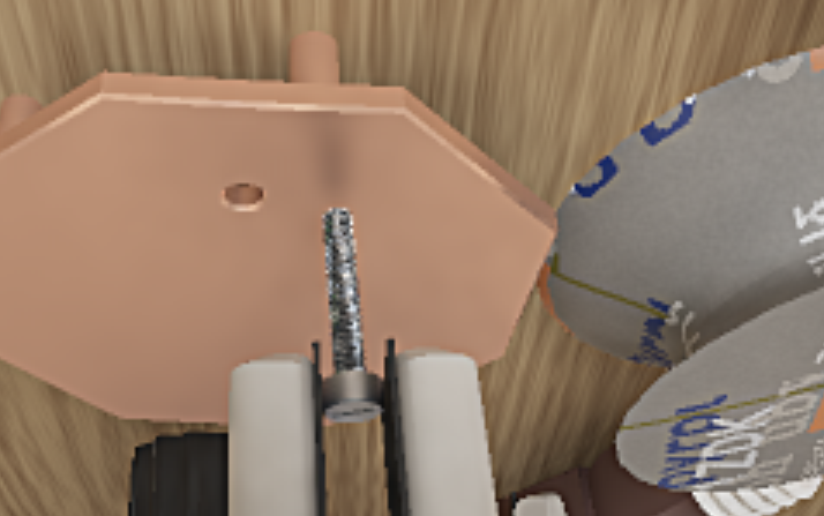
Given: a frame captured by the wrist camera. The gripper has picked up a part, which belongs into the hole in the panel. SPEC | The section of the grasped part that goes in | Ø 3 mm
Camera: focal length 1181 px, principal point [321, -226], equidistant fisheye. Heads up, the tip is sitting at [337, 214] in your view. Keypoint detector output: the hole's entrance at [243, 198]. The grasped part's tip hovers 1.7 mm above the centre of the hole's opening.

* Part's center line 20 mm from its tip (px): [352, 397]
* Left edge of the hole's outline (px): [224, 198]
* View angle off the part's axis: 58°
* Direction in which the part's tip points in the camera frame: [-0.06, -0.60, 0.80]
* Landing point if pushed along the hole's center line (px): [336, 201]
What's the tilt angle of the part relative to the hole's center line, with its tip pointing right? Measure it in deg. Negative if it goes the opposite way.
-1
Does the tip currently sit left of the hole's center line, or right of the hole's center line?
Right
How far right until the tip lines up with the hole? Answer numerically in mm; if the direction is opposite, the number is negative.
-9
